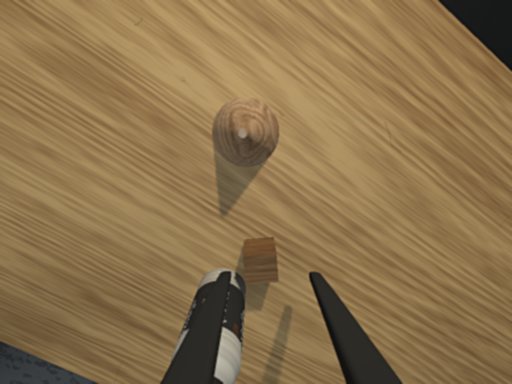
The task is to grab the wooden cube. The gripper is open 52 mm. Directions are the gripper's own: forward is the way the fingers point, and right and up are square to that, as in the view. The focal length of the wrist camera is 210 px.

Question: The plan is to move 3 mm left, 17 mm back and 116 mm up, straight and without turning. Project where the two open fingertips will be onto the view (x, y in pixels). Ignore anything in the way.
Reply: (214, 75) and (331, 76)

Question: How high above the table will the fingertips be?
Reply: 43 mm

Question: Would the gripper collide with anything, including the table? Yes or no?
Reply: No
